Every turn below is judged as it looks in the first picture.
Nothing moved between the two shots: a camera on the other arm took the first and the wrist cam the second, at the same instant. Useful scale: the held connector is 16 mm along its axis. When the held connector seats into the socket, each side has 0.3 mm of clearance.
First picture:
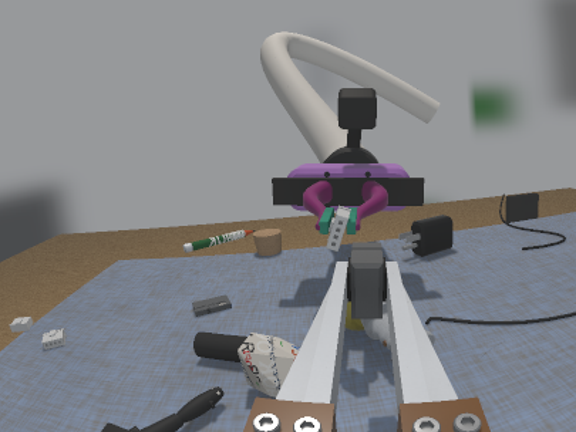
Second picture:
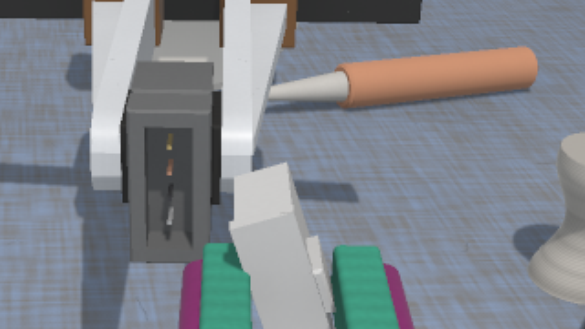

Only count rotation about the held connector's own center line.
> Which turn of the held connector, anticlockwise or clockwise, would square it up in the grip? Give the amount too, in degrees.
18° anticlockwise
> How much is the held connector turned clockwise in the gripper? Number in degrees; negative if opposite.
18
